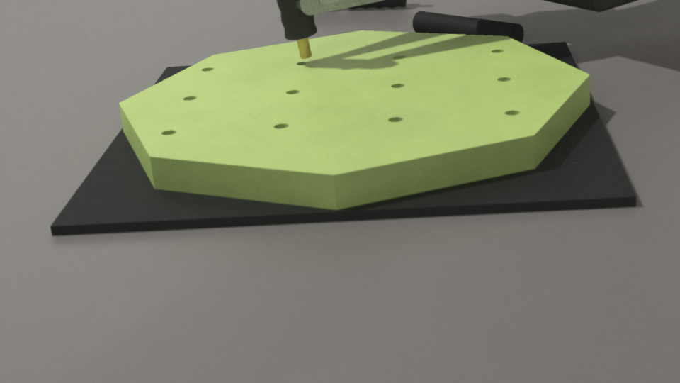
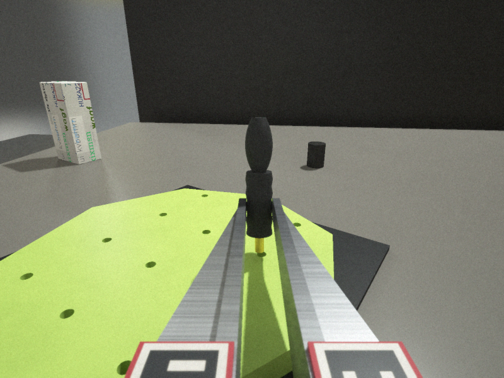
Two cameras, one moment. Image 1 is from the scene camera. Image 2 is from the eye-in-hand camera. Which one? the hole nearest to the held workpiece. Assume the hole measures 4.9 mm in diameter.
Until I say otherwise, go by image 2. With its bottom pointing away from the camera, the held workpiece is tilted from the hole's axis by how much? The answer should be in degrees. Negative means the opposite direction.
-8
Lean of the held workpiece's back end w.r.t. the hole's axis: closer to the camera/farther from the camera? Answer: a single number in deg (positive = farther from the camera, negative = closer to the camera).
8
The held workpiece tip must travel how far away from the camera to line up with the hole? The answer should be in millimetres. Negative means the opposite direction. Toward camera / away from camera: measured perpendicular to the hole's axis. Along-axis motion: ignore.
1.3
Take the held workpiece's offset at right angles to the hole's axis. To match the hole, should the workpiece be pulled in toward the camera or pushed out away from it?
Pushed out
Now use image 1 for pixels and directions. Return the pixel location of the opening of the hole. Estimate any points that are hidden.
x=302, y=63
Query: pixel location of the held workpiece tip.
x=306, y=56
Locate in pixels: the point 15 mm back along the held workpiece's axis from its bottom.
x=298, y=20
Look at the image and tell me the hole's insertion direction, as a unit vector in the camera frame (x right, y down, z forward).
[0.08, 0.93, 0.37]
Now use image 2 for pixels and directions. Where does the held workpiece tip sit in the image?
x=259, y=251
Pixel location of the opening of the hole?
x=261, y=254
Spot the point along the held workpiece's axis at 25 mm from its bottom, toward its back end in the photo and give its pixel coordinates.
x=259, y=202
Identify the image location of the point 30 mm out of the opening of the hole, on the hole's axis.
x=262, y=198
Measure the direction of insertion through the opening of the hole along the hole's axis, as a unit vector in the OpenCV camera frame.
[0.00, 0.93, 0.37]
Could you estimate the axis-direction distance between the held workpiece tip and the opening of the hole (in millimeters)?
2.6
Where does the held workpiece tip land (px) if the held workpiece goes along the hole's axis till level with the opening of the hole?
x=259, y=255
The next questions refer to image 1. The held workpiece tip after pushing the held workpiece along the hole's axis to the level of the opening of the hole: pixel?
x=306, y=63
